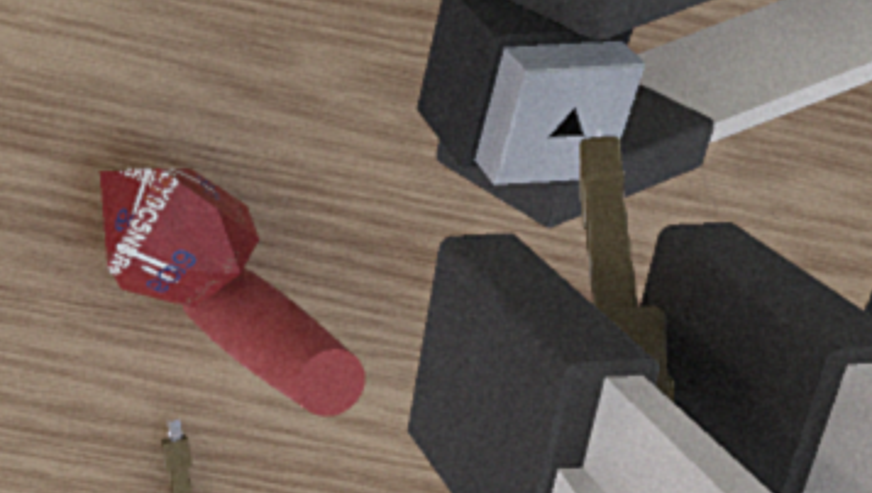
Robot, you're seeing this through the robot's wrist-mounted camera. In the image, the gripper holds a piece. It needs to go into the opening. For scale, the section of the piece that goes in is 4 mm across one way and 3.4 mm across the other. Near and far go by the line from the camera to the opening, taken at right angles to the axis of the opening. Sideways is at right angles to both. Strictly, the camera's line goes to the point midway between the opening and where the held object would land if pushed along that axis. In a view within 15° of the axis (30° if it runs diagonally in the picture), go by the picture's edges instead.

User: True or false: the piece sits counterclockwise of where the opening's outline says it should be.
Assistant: True.
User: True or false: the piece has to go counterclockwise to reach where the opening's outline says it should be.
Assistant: False.
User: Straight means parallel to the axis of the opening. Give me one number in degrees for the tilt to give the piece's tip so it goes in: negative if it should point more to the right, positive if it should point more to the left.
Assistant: +14.3°
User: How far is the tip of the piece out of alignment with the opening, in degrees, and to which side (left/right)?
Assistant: 14.3 degrees, right
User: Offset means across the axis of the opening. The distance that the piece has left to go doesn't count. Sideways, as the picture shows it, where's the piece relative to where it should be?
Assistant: Too far right
